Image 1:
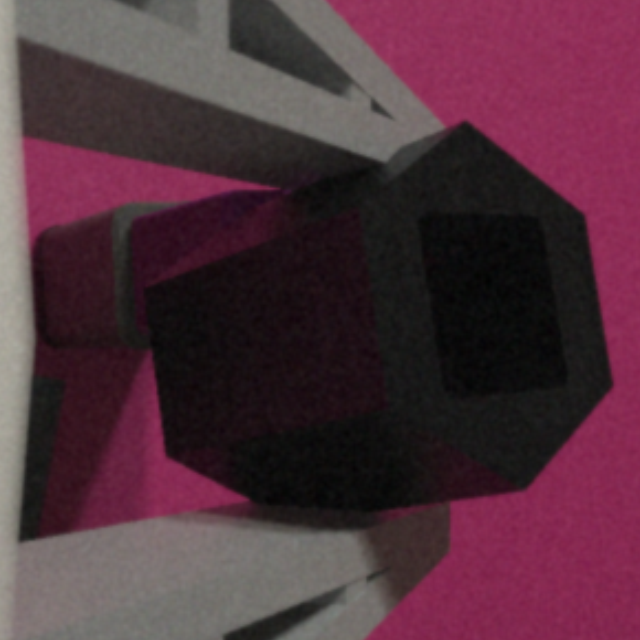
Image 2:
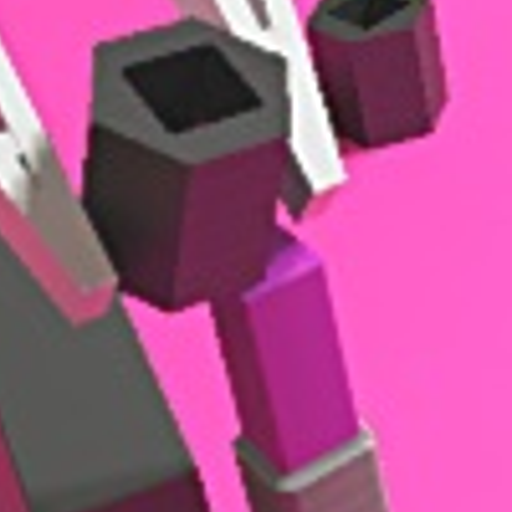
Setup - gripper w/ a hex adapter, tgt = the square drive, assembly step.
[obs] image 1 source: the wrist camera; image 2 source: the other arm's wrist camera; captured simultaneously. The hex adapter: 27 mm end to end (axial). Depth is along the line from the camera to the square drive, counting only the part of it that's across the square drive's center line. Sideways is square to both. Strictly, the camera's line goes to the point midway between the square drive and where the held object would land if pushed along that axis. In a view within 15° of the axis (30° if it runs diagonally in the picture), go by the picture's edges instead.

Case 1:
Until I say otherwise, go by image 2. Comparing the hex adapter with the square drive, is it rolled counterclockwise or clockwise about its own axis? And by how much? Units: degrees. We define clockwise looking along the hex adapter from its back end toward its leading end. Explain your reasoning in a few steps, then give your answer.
Across its leading end, its midline runs from (80, 271) to (257, 209)
Matched to the square drive, that would run from (80, 270) to (258, 210)
So it's rolled about 1° counterclockwise
Final answer: 1 degree counterclockwise

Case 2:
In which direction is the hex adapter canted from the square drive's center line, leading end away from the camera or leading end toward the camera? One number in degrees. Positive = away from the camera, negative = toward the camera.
13

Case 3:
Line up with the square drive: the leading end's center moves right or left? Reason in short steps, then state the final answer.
Leading end at (172, 239), square drive at (259, 255)
Gap along the axis ≈ 5.2 mm
Pushed straight on, it lands at (180, 270)
Its miss has a component of 79.8 px left
Scale that way ≈ 7.87 px/mm
Offset = 79.8 / 7.87 = 10.1 mm
Final answer: Right
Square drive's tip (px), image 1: (294, 259)
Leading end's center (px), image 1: (269, 365)
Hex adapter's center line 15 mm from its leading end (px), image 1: (385, 333)
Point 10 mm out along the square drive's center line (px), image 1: (337, 253)
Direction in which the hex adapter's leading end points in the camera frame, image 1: [-0.68, 0.18, 0.71]
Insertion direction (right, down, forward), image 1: [-0.44, 0.00, 0.90]
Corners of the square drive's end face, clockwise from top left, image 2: (202, 256), (274, 220), (316, 255), (243, 292)
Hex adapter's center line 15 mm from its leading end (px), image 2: (183, 157)
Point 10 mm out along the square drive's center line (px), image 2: (244, 194)
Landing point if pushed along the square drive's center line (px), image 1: (249, 363)

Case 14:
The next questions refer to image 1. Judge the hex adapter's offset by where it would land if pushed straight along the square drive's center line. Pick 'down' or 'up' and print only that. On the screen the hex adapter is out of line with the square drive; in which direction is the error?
down
